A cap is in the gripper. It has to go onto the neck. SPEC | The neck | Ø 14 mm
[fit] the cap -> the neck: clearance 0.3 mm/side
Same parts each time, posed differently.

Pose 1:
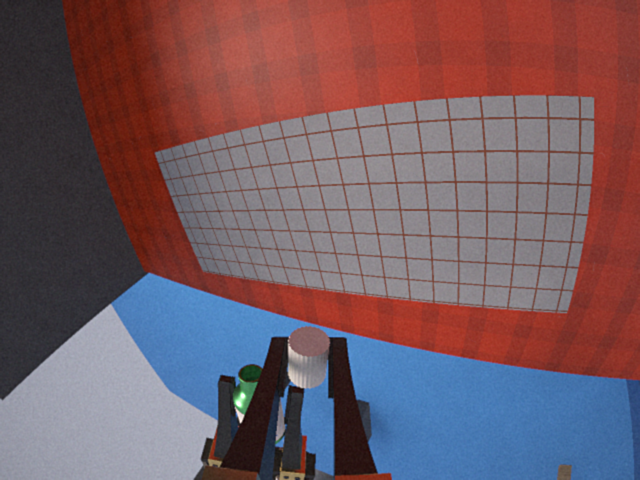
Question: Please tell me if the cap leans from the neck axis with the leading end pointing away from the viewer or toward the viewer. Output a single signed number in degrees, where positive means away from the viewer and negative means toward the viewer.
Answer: 6
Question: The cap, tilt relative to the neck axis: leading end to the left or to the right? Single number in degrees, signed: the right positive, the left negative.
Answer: -3
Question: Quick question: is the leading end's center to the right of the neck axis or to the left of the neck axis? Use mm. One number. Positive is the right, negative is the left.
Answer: 29
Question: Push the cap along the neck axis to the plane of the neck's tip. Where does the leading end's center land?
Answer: (307, 375)
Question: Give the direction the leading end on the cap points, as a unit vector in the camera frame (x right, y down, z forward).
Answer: [-0.06, 0.86, 0.51]
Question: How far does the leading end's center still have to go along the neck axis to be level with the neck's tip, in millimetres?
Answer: 2 mm

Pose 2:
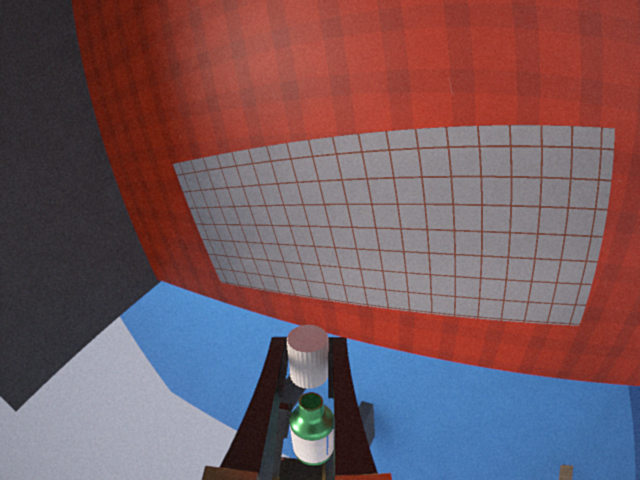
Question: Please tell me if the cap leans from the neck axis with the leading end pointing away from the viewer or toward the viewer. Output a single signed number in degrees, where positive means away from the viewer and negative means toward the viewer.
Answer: 0
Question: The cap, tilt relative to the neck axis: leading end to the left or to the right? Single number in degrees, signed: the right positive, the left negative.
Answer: 0
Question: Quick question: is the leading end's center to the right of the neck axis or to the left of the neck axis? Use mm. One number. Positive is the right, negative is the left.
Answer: 0
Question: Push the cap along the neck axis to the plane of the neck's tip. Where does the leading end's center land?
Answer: (310, 401)
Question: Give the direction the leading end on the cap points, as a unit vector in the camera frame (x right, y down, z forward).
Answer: [0.01, 0.90, 0.44]
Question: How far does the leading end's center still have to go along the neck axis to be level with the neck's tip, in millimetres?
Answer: 24 mm

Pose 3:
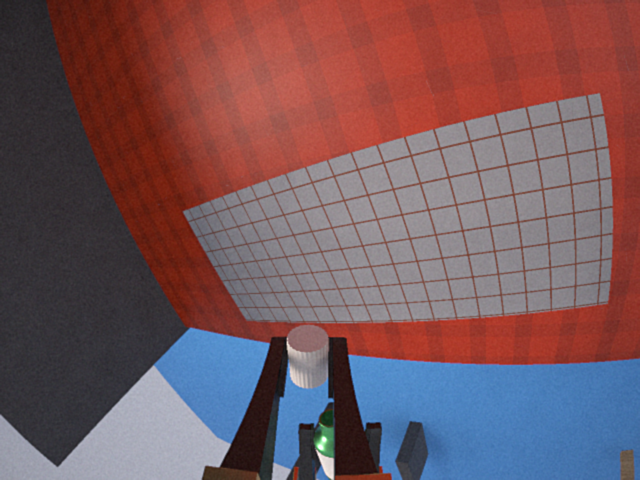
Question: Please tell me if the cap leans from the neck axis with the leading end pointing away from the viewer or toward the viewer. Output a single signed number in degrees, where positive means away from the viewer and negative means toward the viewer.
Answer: 7
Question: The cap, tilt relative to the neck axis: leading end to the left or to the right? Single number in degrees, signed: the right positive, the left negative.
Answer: -8
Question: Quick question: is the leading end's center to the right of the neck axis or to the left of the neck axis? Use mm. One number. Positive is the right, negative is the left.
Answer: -4
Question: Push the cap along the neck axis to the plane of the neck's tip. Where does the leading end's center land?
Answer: (320, 411)
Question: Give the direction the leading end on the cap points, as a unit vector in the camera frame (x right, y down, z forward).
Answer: [0.01, 0.90, 0.44]
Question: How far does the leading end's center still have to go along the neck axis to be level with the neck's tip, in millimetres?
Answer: 31 mm

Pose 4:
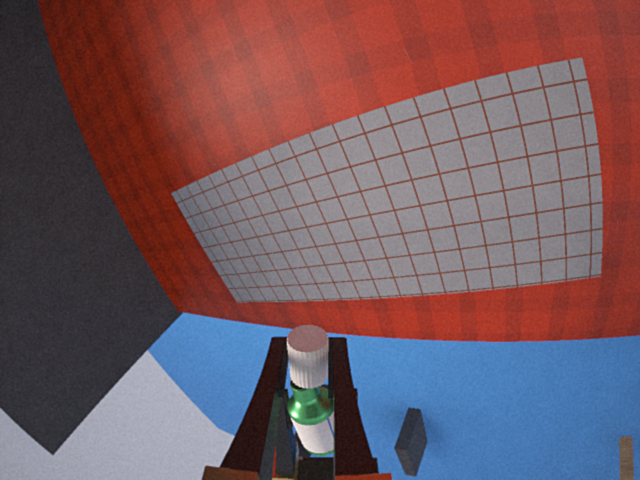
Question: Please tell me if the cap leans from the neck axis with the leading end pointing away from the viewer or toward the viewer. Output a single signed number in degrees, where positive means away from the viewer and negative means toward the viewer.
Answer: 6
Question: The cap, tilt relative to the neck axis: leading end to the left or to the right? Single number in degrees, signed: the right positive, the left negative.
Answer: -9
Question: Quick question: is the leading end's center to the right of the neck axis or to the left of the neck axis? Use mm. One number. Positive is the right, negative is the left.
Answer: 4
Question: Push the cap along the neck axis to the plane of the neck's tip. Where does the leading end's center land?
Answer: (312, 383)
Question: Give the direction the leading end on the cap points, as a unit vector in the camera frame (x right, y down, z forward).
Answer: [0.01, 0.90, 0.44]
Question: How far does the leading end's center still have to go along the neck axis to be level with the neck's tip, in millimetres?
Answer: 7 mm

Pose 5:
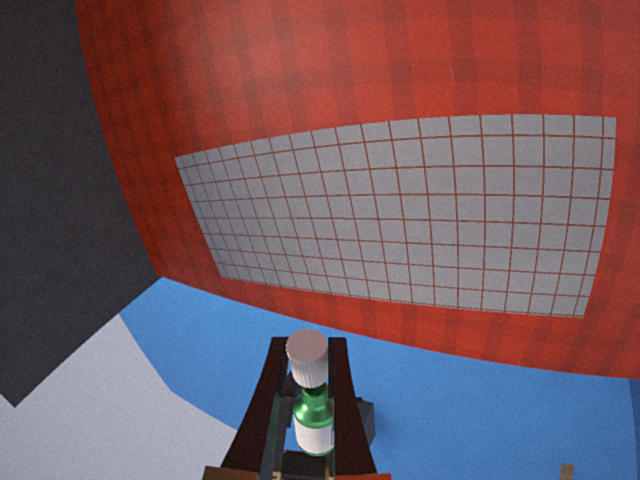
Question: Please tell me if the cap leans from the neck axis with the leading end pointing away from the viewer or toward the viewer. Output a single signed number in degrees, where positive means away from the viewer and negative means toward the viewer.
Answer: 12
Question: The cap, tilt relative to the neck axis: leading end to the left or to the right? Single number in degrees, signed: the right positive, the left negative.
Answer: 3
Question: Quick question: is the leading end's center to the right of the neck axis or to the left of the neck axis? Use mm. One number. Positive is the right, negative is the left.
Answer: -2
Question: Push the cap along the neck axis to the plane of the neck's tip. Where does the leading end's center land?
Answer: (312, 386)
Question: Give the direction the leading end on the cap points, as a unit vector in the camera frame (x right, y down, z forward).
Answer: [0.06, 0.79, 0.62]
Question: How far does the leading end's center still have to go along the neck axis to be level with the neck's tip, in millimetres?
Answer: 12 mm

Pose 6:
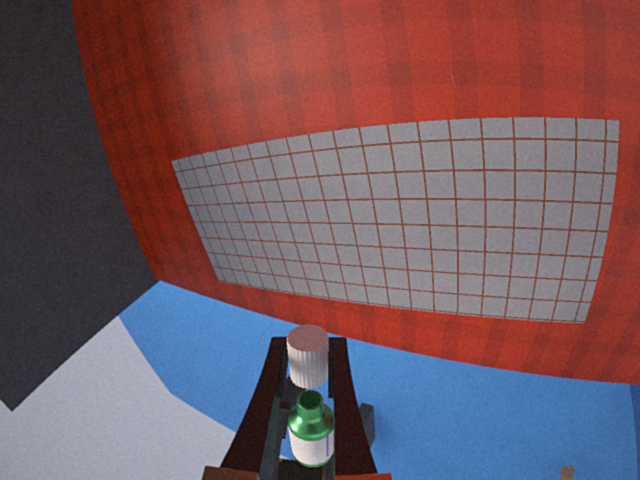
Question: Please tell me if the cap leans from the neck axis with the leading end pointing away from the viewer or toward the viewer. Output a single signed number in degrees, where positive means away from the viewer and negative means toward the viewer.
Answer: -1
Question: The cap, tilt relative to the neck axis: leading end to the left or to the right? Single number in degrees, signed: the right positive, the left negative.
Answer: 0
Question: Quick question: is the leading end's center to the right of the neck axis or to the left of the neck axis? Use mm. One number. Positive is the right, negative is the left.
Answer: 0
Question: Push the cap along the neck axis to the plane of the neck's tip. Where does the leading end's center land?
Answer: (310, 392)
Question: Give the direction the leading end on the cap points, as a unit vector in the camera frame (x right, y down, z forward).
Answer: [0.01, 0.91, 0.42]
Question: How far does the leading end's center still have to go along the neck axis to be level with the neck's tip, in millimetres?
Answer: 16 mm

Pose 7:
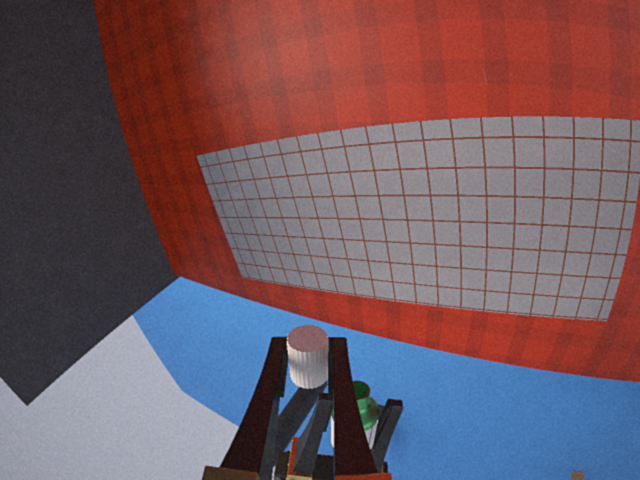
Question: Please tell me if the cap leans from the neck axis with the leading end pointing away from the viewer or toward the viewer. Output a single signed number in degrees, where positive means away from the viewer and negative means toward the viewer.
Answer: 0
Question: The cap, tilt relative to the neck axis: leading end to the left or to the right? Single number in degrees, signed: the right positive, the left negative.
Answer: 0
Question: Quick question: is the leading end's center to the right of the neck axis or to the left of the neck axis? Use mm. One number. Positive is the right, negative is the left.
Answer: -25
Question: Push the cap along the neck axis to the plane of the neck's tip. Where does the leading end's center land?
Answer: (310, 387)
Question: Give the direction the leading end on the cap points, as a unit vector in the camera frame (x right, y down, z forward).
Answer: [0.01, 0.90, 0.44]
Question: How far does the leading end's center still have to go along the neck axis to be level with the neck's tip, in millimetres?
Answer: 11 mm
